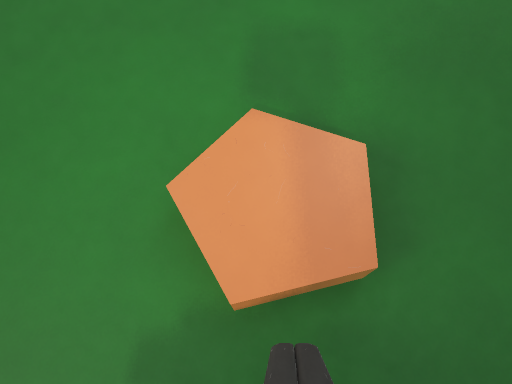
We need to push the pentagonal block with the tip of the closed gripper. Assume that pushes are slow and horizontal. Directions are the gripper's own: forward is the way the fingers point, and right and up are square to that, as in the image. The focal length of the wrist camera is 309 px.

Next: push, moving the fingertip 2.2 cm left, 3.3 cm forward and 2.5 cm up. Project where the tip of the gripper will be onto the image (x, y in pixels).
(224, 216)

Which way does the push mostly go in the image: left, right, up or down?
up

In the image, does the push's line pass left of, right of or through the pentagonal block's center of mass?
Left of it

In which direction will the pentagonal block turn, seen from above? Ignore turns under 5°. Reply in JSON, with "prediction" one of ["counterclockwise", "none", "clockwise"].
{"prediction": "clockwise"}

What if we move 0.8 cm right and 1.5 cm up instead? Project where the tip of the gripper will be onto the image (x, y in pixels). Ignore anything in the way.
(328, 312)
